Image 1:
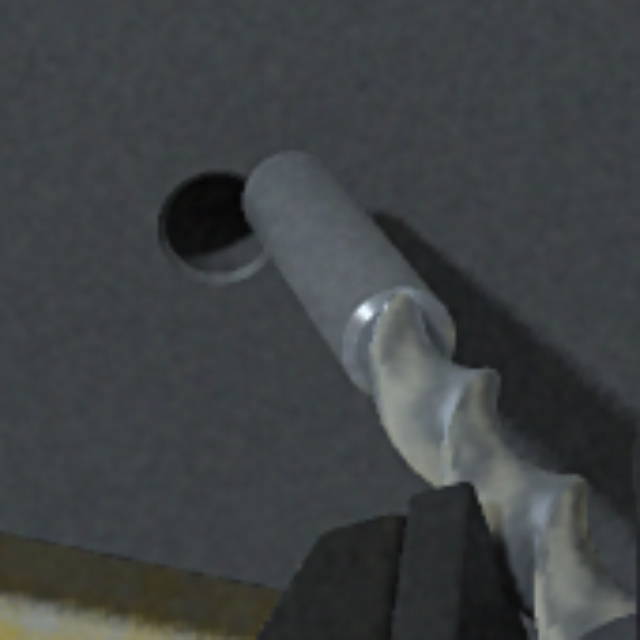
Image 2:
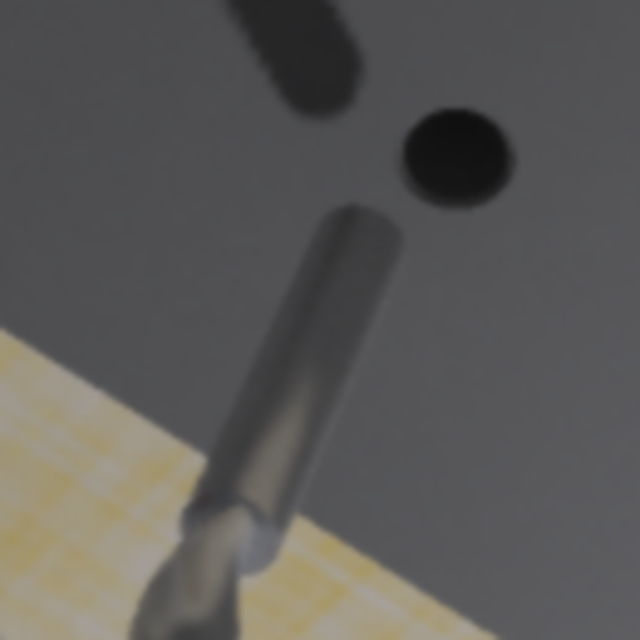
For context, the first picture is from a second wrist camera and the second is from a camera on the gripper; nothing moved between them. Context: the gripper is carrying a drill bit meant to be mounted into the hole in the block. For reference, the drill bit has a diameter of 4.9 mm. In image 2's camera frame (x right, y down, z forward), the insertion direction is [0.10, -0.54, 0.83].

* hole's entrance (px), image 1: [219, 227]
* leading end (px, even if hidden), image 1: [289, 195]
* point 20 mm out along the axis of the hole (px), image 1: [213, 390]
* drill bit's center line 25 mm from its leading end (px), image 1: [398, 342]
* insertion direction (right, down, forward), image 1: [-0.18, -0.24, 0.95]
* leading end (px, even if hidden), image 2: [363, 240]
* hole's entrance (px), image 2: [455, 157]
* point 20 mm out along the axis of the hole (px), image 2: [443, 367]
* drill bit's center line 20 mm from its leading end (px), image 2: [259, 468]
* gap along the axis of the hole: 5.0 mm
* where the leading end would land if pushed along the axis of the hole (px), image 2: [367, 190]
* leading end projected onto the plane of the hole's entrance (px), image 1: [288, 161]

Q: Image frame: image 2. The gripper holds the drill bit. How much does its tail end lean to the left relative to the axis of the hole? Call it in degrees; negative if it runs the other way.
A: 11.1

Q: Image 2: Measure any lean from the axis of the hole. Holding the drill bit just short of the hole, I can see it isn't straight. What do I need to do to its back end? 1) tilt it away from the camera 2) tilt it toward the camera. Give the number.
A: 2

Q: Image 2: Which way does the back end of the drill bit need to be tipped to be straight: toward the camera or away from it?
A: The back end needs to be tipped toward the camera.

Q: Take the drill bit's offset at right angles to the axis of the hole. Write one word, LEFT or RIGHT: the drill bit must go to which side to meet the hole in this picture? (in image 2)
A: RIGHT

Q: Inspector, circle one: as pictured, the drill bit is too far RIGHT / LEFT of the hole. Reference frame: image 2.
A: Left

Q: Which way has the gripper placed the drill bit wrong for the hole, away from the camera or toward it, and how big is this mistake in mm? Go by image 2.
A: Away from the camera, 2.4 mm.

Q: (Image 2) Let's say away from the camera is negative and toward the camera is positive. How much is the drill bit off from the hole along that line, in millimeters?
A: -2.4 mm

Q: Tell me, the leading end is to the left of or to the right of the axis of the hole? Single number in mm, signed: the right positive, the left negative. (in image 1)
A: 3.6

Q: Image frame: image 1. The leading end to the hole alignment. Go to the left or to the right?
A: left
